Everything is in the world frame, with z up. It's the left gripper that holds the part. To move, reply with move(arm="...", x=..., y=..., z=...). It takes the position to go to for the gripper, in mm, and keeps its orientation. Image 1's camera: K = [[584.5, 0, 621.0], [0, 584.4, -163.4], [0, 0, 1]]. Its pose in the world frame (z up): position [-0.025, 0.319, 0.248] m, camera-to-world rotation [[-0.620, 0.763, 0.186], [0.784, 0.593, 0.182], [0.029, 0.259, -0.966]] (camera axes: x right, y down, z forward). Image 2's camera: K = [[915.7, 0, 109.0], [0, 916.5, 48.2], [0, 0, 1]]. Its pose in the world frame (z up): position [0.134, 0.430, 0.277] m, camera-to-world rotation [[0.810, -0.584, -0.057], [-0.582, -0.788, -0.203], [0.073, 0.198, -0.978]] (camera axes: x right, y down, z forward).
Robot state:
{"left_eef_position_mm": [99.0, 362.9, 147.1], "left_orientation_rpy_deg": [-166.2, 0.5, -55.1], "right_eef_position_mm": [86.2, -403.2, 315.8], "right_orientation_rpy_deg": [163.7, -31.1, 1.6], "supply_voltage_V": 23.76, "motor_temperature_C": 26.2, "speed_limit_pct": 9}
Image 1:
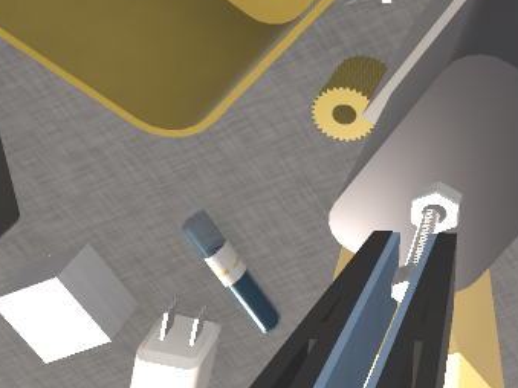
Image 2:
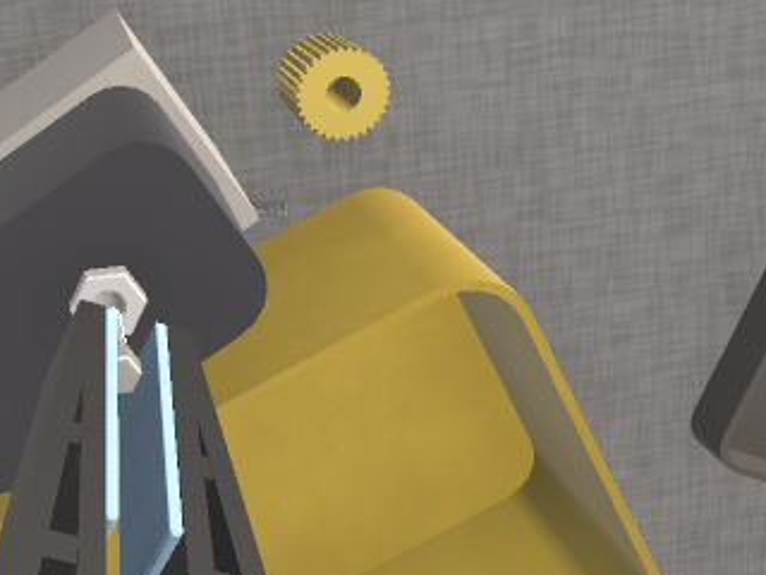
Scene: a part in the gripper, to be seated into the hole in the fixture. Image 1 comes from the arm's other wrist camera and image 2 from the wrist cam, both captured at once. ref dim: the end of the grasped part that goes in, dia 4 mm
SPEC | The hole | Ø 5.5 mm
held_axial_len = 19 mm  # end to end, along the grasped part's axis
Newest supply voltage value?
23.76 V
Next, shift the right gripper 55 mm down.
move(arm="right", x=86.2, y=-403.2, z=260.8)
